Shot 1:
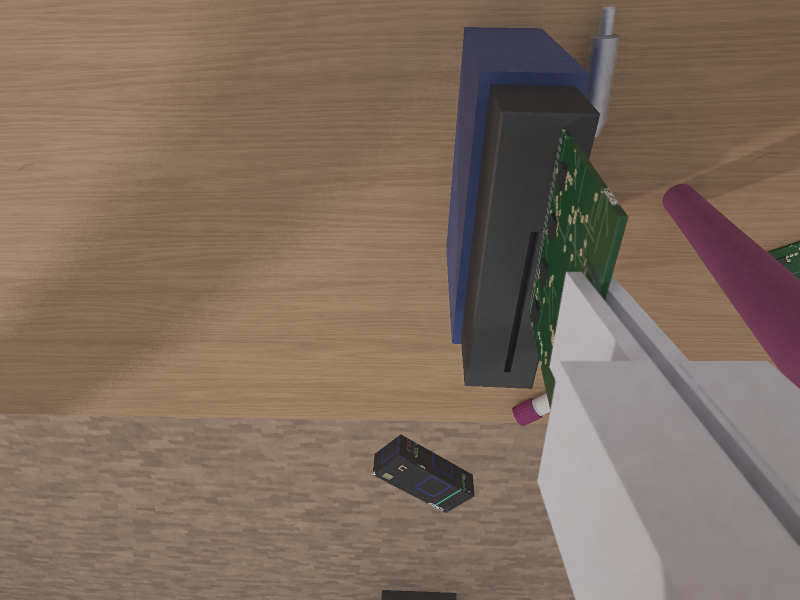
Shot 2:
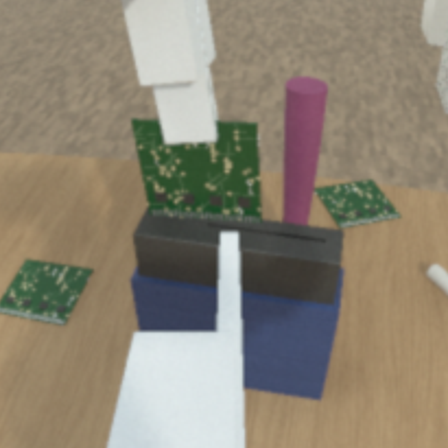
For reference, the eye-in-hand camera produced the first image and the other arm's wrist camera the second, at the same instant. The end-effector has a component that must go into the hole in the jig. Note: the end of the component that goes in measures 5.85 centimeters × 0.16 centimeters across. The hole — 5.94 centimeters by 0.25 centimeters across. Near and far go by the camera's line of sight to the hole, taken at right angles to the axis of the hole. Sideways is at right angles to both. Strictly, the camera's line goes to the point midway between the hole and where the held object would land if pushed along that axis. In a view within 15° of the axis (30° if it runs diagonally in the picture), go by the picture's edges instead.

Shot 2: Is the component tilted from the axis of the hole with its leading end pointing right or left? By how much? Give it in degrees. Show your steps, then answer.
Leading end at [204, 217]
30 mm back along its center line: [198, 169]
If it were straight, that would be at [203, 168]
The difference has a component of 4.4 px left
At about 2.11 px/mm, that's 4.4 / 2.11 = 2.1 mm
Its back end leans asin(2.1 / 30) = 4° that way, so its leading end points right
So: right, 4 degrees

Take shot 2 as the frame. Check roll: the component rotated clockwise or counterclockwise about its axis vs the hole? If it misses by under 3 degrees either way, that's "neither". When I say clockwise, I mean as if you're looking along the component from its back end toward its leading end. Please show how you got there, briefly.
Across its leading end, its midline runs from [151, 214] to [260, 222]
Matched to the hole, that would run from [152, 213] to [260, 222]
So it's rolled about 1° counterclockwise
So: neither

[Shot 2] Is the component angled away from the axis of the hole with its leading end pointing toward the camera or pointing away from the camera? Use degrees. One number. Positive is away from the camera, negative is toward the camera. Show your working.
If it were straight, the component would be seen about 52° from end-on
It's seen about 50° from end-on
Its back end leans 52 - 50 = 2° toward the camera, so its leading end points away from the camera
So: 2

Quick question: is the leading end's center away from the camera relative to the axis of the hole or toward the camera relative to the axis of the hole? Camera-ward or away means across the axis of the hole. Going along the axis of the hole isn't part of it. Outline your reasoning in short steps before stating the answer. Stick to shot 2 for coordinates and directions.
Shot 2: leading end at [204, 217], hole at [265, 232]
Shot 1: leading end at [545, 229], hole at [519, 309]
Let g be the gap along the axis, d the offset away from shot 2's camera, and s the offset to the right in shot 2
s ≈ -30.5 mm
In shot 2 it looks 5.7 mm out along the axis: 0.77 g + 0.64 d + 0.04 s = 5.7
In shot 1 it looks 12.7 mm across the axis (right is positive): 0.99 d - 0.13 s = 12.7
Solving: g = 1.7 mm, d = 8.8 mm
So: away
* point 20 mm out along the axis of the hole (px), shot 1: [529, 349]
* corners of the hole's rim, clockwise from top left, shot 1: [530, 232], [539, 232], [510, 372], [503, 372]
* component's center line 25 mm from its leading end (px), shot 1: [560, 271]
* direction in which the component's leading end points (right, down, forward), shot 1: [0.10, -0.55, 0.83]
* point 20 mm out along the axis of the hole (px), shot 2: [267, 199]
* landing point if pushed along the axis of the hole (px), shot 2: [205, 221]
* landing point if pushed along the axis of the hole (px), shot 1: [544, 226]

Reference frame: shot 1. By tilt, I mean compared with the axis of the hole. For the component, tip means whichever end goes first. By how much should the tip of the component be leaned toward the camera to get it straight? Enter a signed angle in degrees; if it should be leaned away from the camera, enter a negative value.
4°

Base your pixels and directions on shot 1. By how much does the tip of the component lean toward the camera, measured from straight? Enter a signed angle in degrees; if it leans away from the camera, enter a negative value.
-4°
